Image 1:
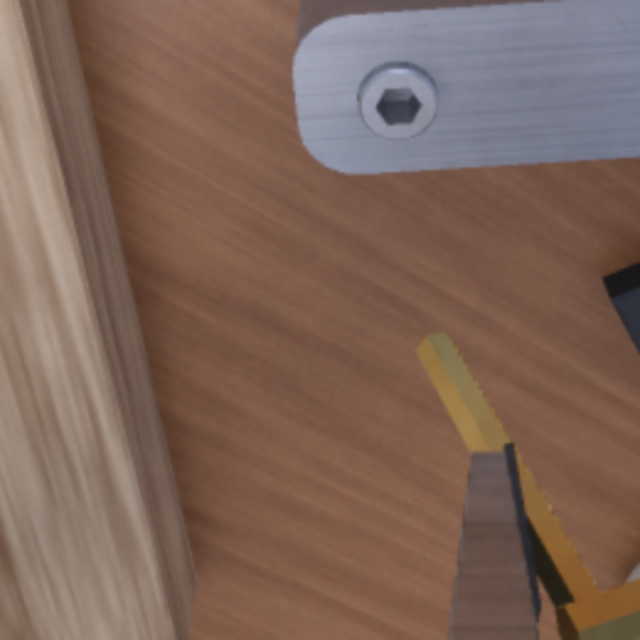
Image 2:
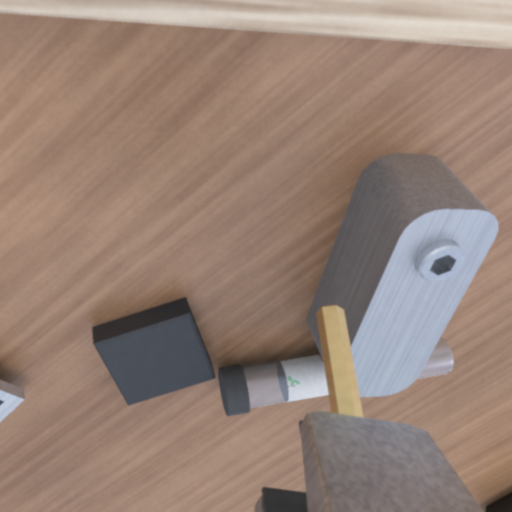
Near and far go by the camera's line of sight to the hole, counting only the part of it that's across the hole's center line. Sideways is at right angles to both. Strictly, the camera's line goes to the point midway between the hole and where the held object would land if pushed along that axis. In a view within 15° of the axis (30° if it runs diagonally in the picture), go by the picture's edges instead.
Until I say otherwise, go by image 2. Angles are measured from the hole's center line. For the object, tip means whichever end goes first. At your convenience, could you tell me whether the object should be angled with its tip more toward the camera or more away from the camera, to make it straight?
Away
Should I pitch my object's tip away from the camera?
Yes.
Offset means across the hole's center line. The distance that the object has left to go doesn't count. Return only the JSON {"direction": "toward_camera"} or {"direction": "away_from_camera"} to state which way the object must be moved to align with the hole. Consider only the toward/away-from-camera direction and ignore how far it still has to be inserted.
{"direction": "away_from_camera"}
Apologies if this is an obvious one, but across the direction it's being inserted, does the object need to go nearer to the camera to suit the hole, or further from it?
further
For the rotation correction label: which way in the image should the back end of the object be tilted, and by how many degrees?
Right, 17°
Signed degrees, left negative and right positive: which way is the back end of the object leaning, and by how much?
-17°
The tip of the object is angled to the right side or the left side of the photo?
It is angled to the right side.
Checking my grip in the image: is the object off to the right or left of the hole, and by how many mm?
Left, 21 mm
